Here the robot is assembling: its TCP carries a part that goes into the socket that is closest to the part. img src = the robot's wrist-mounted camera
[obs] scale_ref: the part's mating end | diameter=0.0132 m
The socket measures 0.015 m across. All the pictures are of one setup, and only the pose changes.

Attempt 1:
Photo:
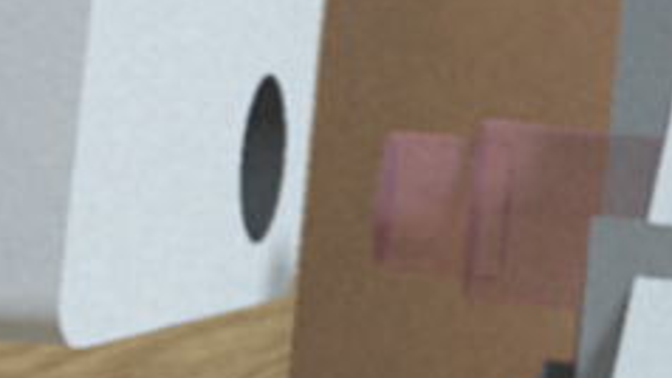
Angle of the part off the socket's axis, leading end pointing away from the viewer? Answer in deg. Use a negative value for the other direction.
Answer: 0
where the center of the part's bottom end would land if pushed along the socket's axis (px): [265, 189]

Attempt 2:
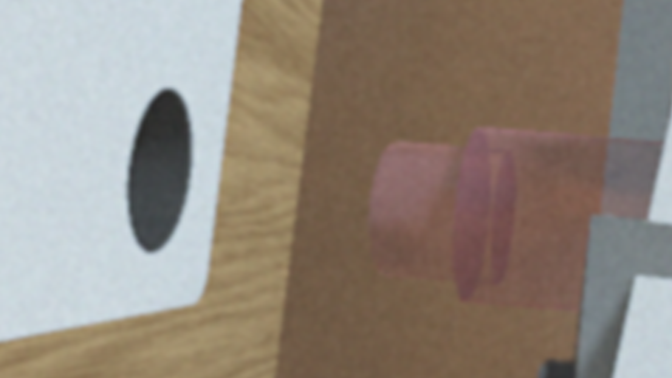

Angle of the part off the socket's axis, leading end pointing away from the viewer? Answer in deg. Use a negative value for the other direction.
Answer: 6
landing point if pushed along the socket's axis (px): [166, 185]

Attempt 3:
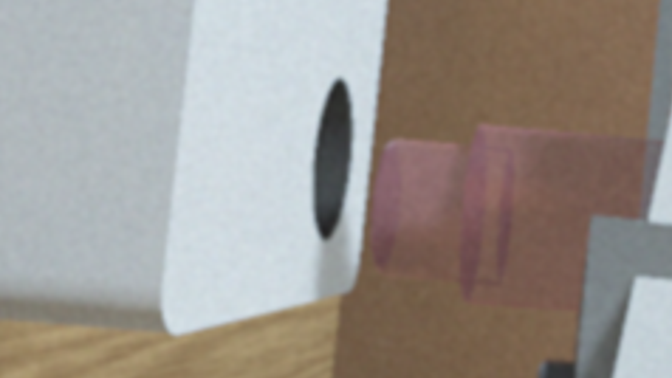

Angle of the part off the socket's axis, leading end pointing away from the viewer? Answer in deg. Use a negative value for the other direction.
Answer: 1
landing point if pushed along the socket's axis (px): [328, 202]

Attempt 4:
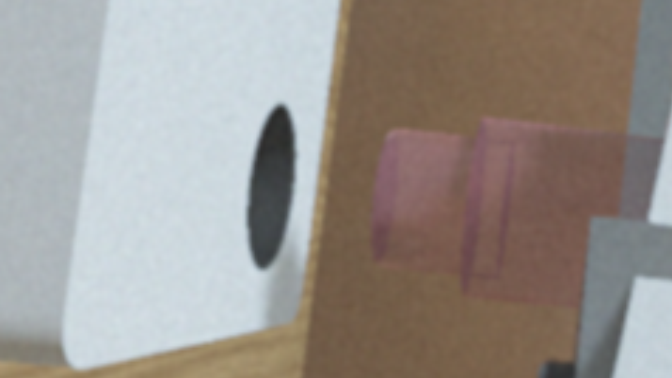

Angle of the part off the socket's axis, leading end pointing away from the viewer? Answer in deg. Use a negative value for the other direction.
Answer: 0
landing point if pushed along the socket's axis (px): [273, 185]

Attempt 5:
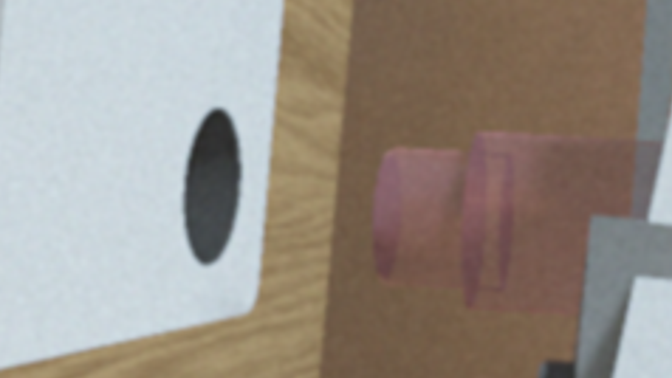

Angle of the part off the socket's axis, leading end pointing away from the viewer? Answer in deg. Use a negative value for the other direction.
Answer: 1
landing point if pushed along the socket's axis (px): [195, 202]

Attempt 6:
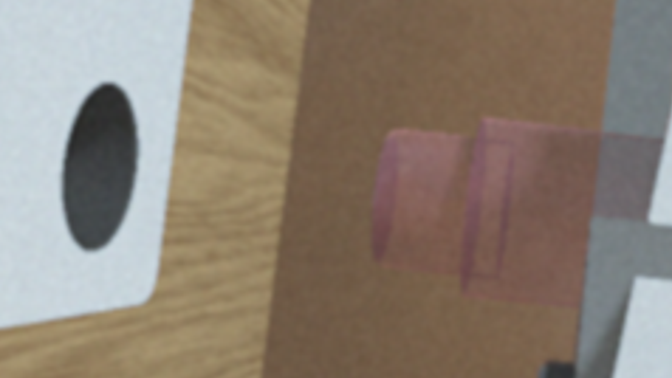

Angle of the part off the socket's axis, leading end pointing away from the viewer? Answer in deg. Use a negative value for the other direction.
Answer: 0
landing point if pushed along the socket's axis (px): [103, 167]

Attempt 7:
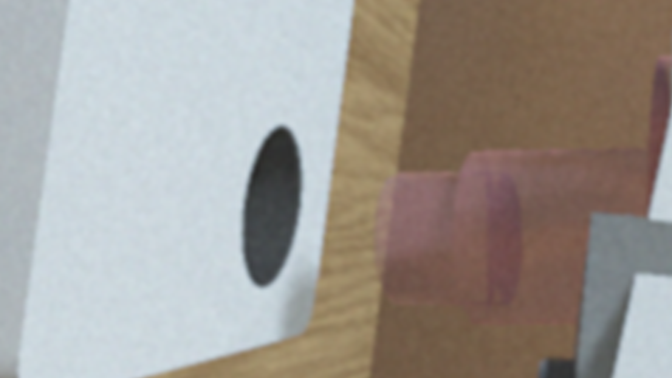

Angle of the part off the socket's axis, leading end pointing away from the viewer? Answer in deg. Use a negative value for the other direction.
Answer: 6
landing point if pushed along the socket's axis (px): [285, 226]

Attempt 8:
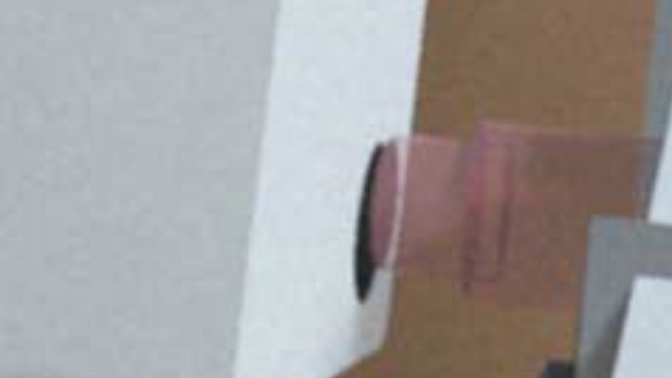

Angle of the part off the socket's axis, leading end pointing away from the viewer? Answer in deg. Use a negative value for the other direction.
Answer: 2
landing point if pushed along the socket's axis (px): [372, 201]
